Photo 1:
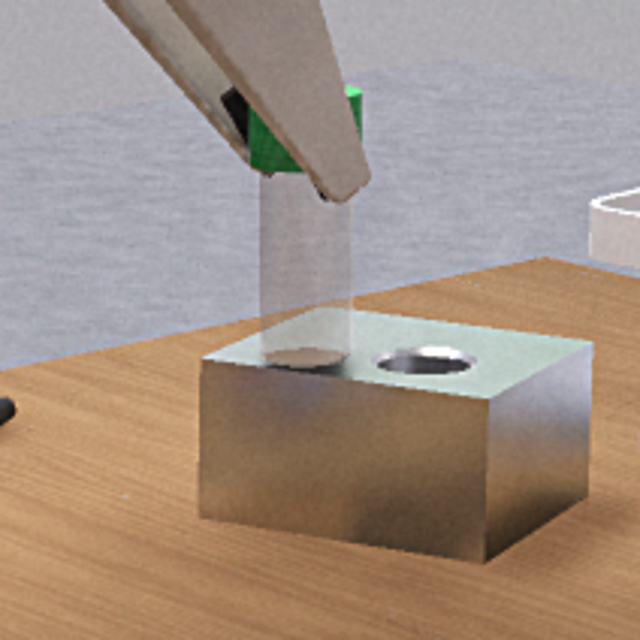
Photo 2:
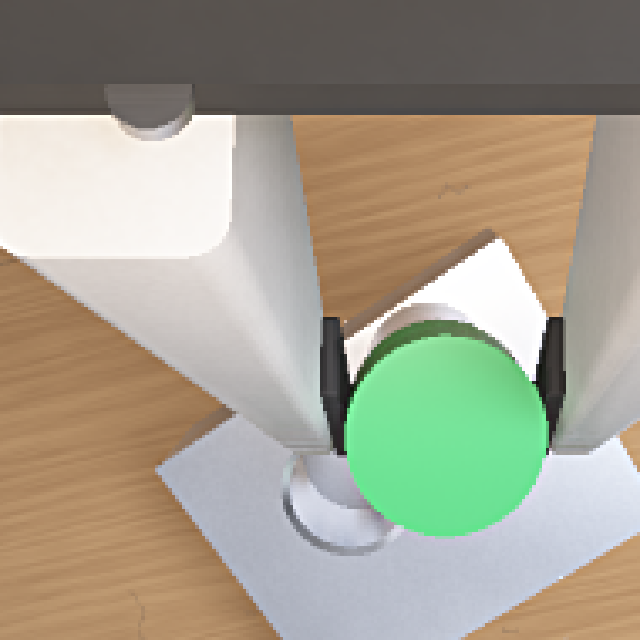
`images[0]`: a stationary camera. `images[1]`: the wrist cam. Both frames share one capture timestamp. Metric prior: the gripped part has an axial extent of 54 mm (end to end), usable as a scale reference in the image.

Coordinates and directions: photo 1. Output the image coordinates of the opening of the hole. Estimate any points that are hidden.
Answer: (424, 361)
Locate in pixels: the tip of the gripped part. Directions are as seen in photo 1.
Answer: (305, 356)
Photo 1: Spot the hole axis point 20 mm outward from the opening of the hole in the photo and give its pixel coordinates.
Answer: (426, 264)
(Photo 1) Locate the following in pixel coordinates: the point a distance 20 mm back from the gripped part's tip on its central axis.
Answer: (305, 259)
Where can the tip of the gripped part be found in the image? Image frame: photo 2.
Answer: (427, 363)
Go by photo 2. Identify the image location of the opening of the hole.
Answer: (348, 491)
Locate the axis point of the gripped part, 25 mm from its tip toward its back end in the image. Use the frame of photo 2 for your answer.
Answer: (435, 392)
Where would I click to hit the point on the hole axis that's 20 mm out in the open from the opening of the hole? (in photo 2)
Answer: (340, 527)
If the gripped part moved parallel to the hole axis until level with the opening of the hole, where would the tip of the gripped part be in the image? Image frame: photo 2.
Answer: (427, 362)
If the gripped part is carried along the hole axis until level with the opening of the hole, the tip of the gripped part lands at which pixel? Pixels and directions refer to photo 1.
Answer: (305, 359)
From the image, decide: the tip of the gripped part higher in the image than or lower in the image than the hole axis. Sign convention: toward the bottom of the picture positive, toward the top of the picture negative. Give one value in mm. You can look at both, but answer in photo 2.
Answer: -20.4
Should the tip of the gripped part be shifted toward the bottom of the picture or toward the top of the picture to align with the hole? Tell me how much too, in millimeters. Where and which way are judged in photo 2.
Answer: 20.4 mm down
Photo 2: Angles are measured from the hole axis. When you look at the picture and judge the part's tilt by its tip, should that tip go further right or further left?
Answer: The tip should go further right.
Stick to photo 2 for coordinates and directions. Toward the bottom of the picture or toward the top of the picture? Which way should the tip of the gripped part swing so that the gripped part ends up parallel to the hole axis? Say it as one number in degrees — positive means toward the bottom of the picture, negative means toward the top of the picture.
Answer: 0
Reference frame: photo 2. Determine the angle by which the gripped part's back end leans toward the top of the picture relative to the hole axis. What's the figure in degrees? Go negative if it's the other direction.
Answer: 0
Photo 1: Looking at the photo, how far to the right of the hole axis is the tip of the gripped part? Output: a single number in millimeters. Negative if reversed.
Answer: -24.0
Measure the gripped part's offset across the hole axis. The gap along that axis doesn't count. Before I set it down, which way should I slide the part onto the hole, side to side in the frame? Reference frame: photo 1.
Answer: Right
